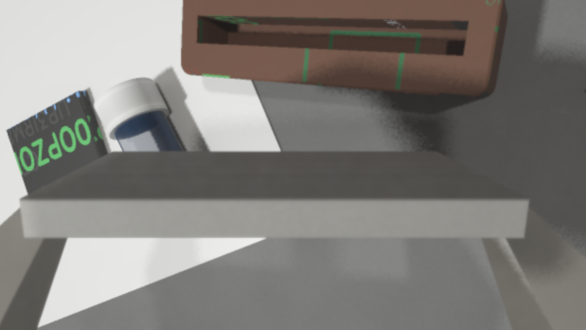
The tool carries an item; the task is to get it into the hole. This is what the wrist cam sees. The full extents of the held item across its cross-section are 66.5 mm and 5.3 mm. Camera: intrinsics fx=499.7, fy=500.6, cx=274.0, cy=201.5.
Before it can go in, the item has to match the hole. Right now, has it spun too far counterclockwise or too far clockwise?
counterclockwise
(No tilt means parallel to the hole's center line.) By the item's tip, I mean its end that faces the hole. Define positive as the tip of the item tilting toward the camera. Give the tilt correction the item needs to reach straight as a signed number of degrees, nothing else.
26
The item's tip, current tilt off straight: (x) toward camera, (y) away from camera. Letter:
y
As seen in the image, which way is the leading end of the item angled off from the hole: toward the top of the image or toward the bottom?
top
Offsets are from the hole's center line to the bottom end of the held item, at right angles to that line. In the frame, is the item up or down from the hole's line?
It's down from the line in the frame.
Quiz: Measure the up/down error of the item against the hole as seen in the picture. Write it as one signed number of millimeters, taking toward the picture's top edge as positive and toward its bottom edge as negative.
-28.6 mm
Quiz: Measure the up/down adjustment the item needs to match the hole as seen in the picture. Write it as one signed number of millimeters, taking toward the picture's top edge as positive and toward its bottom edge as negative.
+28.6 mm
